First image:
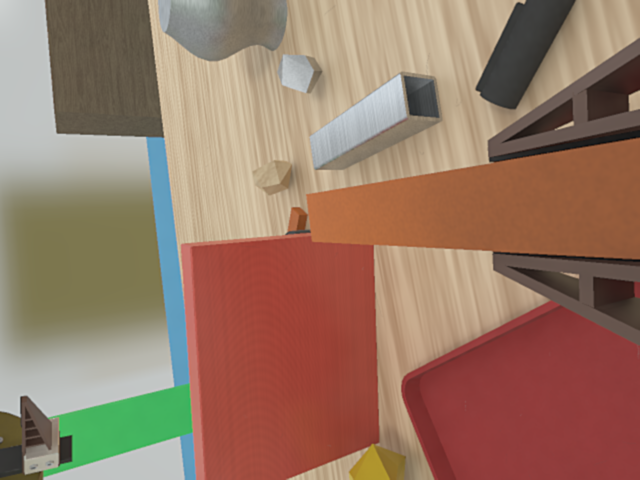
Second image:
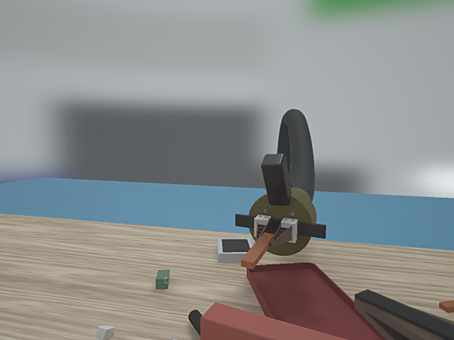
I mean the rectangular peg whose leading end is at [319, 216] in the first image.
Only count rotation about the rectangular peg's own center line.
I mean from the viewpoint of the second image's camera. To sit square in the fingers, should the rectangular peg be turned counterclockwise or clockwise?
Counterclockwise
